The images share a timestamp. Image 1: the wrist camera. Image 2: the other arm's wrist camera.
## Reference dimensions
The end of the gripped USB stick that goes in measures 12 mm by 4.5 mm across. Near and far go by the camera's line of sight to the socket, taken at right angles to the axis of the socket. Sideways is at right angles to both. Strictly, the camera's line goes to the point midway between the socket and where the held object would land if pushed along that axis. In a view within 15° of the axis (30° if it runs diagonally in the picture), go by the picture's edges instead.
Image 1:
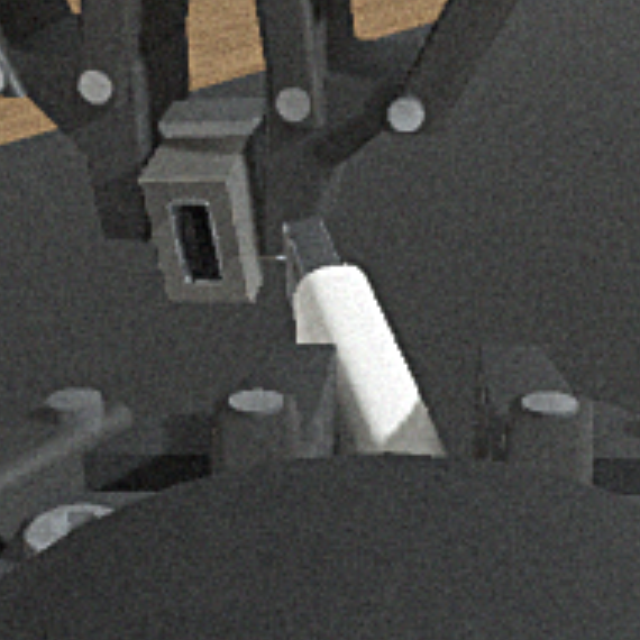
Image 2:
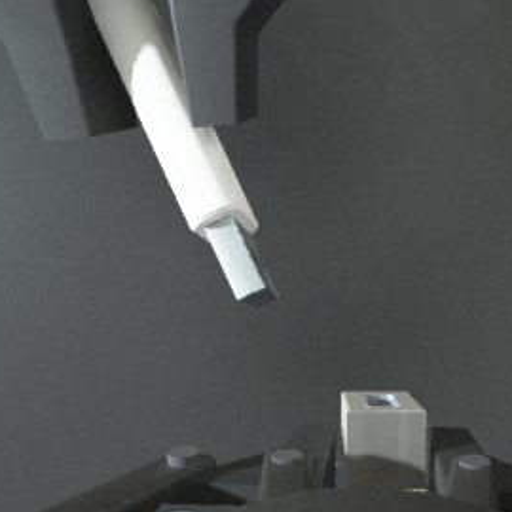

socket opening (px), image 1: (196, 243)
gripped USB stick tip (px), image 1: (302, 257)
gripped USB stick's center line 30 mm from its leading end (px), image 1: (376, 435)
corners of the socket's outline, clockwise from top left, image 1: (169, 203), (206, 202), (222, 281), (187, 282)
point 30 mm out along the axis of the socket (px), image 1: (129, 373)
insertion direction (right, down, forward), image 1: [0.12, -0.55, 0.82]
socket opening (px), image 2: (380, 399)
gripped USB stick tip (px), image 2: (260, 299)
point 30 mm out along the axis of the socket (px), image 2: (382, 222)
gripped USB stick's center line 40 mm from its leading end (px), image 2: (152, 65)
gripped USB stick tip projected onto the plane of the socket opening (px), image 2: (261, 409)
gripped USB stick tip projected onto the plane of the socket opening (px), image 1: (327, 190)

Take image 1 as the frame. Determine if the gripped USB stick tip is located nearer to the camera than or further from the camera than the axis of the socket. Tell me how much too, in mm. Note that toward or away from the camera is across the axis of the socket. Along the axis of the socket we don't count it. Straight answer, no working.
nearer, 16.5 mm

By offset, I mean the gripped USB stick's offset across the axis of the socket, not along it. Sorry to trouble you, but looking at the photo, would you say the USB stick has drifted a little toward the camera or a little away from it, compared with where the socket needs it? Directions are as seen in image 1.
toward

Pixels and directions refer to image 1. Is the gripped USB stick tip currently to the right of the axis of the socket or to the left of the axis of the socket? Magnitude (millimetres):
right, 13.2 mm

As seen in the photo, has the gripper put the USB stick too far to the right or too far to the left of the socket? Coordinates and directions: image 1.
It has put it too far to the right.

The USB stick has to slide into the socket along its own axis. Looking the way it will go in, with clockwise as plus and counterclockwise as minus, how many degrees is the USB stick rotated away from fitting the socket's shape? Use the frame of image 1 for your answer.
+6°

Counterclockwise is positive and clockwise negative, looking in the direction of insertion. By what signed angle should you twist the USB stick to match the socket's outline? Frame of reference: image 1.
+6°

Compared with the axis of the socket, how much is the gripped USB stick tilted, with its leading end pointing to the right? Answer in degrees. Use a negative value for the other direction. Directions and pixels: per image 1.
-26

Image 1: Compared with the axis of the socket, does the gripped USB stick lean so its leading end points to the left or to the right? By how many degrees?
left, 26 degrees

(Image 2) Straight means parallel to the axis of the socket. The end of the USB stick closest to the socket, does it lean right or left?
It leans right.

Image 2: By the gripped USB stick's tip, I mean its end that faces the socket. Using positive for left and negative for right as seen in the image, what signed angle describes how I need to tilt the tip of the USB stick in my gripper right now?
24°
